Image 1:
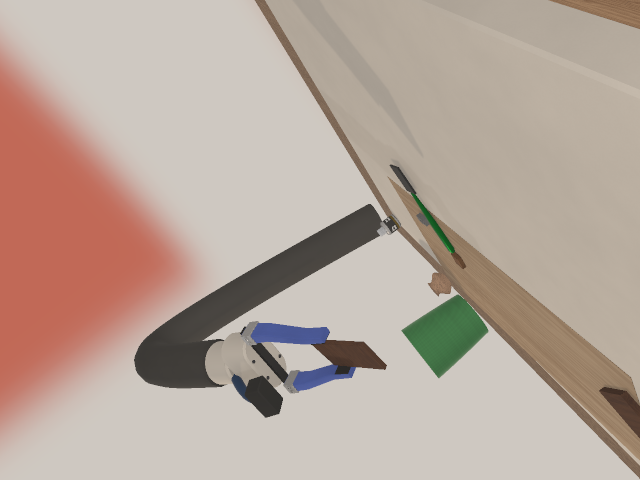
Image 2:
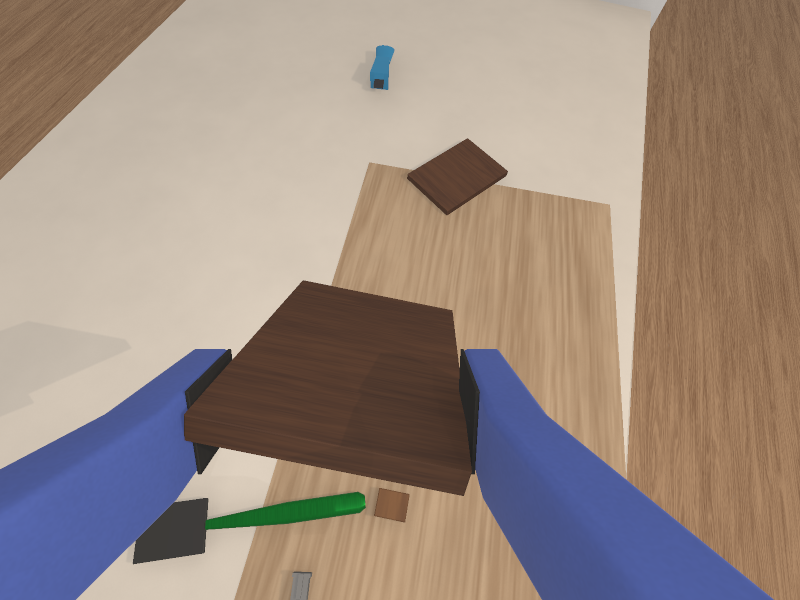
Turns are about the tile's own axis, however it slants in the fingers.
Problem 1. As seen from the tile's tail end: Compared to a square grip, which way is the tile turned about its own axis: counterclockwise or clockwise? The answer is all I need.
clockwise
